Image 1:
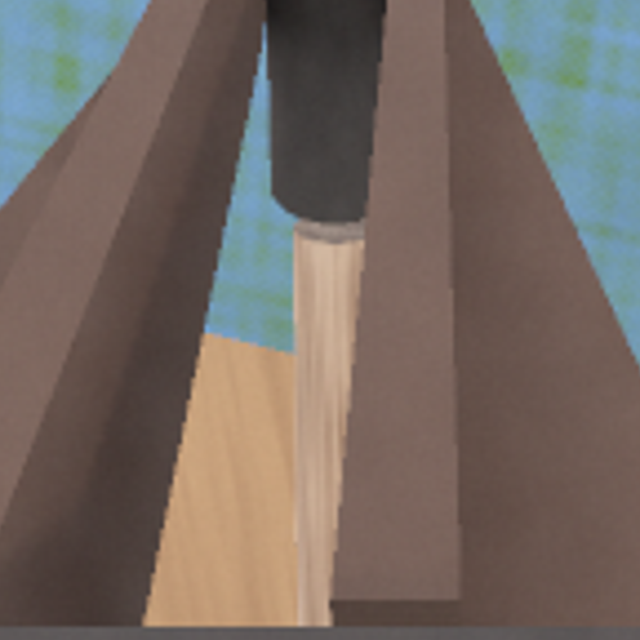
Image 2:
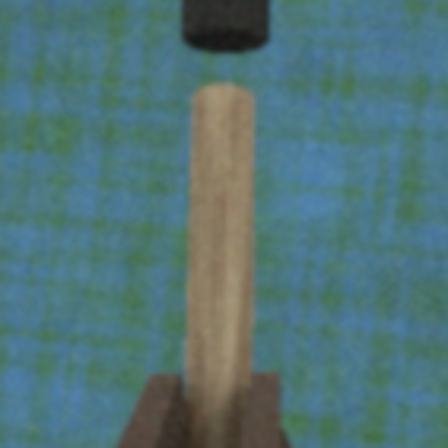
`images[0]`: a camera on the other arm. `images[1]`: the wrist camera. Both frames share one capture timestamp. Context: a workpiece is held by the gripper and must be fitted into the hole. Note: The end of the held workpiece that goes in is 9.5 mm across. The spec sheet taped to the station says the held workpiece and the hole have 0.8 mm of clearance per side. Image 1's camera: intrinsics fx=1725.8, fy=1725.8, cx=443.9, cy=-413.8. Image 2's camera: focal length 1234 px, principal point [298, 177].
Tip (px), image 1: [338, 225]
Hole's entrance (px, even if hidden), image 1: [337, 187]
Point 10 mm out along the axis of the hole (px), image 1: [339, 275]
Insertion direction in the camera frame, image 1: [0.00, -0.97, -0.22]
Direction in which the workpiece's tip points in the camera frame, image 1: [-0.01, -1.00, -0.02]
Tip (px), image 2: [223, 98]
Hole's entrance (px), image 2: [225, 42]
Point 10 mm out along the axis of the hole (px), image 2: [224, 105]
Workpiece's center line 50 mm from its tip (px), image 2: [218, 420]
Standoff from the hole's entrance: 7.5 mm
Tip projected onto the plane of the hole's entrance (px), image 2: [224, 51]
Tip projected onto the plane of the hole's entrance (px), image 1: [337, 161]

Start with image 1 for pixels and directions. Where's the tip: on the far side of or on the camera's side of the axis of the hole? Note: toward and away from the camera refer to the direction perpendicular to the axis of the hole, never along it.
Far side

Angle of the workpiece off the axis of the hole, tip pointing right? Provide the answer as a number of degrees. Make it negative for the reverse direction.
+1

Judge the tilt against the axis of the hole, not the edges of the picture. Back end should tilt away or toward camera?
away

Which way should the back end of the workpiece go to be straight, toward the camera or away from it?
Away from the camera, by 12°.
